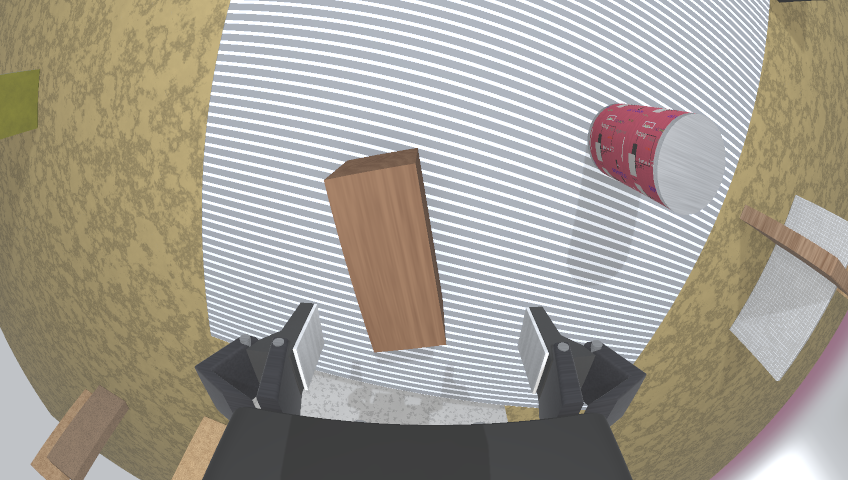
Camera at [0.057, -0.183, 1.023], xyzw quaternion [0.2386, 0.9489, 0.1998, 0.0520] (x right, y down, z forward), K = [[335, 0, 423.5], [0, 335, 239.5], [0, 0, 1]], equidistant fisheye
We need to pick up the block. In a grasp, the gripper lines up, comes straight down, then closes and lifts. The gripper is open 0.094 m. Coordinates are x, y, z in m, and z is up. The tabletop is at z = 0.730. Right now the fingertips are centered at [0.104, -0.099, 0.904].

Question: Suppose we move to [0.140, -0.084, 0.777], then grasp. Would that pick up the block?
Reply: Yes.

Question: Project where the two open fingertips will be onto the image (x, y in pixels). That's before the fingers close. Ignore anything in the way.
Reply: [338, 258] and [450, 260]

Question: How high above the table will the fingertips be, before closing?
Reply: 0.047 m

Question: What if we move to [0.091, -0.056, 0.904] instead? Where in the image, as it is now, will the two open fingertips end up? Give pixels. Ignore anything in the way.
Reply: [391, 373] and [566, 368]

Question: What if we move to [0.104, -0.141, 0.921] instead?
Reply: [248, 272] and [495, 279]

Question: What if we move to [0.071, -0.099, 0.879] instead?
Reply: [385, 271] and [565, 272]

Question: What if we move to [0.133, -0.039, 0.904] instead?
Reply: [346, 411] and [506, 412]
